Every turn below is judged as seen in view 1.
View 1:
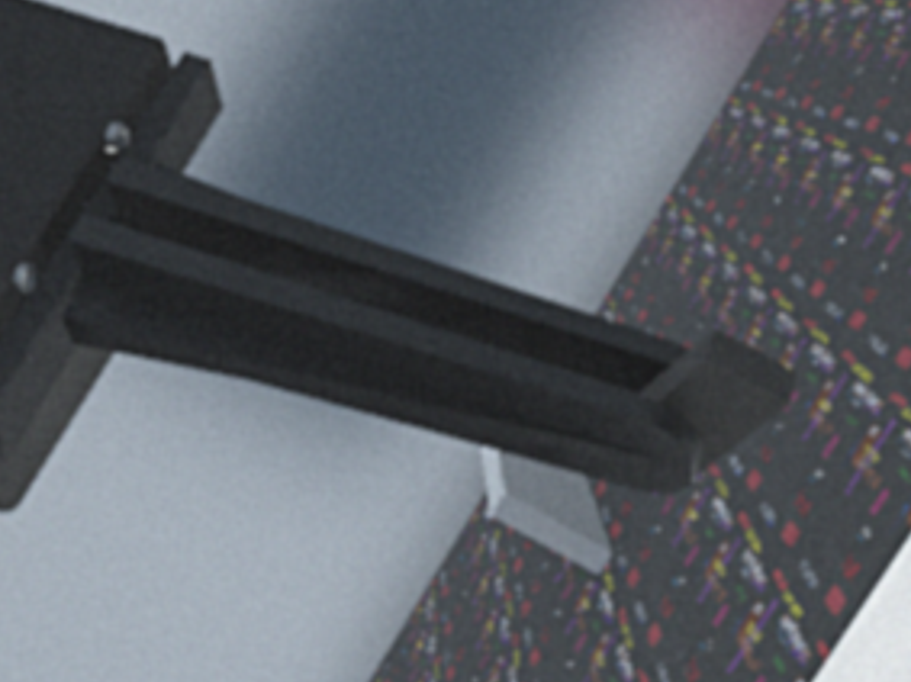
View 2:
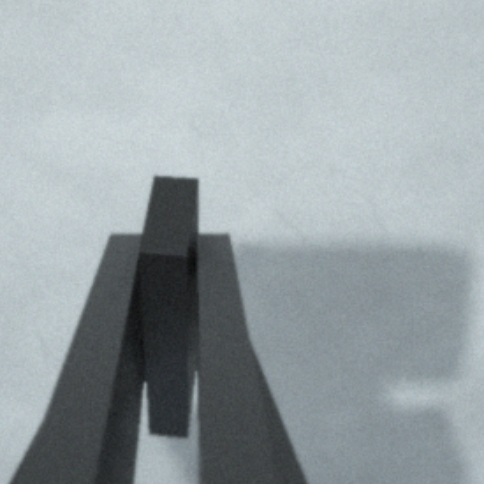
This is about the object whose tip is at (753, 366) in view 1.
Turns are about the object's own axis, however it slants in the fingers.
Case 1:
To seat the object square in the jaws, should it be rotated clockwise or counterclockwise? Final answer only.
clockwise
